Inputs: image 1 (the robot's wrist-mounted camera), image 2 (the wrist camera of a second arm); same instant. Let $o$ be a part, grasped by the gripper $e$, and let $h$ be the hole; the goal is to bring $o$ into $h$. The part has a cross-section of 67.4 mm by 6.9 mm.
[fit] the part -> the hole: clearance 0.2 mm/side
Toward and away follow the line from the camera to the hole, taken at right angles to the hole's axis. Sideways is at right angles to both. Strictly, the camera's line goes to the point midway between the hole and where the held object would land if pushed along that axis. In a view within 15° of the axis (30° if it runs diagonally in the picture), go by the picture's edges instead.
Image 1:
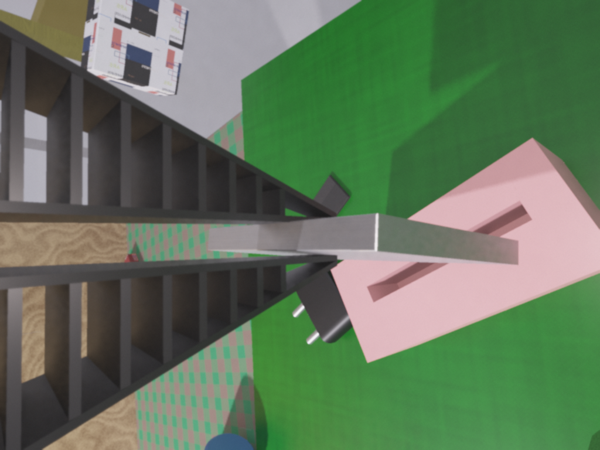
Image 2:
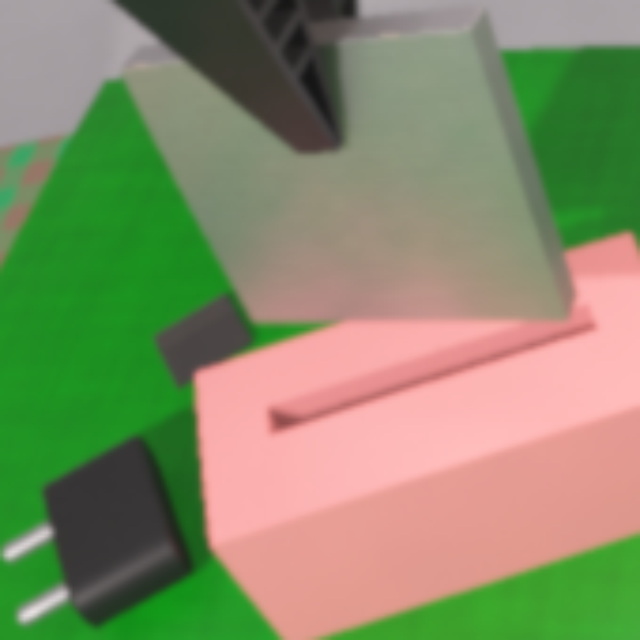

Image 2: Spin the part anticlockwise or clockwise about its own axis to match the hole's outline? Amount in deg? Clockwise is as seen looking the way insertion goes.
28° anticlockwise
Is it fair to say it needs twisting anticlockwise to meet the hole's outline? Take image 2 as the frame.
Yes
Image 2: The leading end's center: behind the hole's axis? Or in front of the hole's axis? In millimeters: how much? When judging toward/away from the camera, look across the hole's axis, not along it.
3 mm behind
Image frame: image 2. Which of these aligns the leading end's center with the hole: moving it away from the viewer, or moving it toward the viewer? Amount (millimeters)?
3 mm toward
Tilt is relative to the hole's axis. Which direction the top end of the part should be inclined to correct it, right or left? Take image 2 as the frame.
It should be inclined to the right.
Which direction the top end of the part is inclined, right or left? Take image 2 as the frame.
It is inclined to the left.
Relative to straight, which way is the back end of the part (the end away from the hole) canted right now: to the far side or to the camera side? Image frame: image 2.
Far side
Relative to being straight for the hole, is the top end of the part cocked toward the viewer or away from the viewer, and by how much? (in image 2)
Away from the viewer, 6°
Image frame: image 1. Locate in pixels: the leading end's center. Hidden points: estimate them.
(414, 252)
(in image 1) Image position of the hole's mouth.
(437, 258)
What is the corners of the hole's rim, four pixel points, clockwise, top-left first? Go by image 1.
(366, 286), (519, 200), (532, 219), (373, 302)
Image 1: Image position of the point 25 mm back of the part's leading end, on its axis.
(366, 246)
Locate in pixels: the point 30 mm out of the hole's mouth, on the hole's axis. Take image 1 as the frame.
(393, 259)
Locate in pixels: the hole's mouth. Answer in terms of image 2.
(428, 368)
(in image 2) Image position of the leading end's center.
(407, 309)
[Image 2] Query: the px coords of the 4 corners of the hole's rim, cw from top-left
(266, 407), (588, 302), (598, 328), (270, 435)
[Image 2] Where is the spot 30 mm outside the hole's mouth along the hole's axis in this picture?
(386, 262)
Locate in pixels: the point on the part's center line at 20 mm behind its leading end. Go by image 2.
(371, 229)
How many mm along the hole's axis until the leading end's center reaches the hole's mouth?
15 mm
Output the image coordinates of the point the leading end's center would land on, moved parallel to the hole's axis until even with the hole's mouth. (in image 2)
(427, 358)
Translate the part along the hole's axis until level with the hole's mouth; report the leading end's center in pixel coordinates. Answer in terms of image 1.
(434, 251)
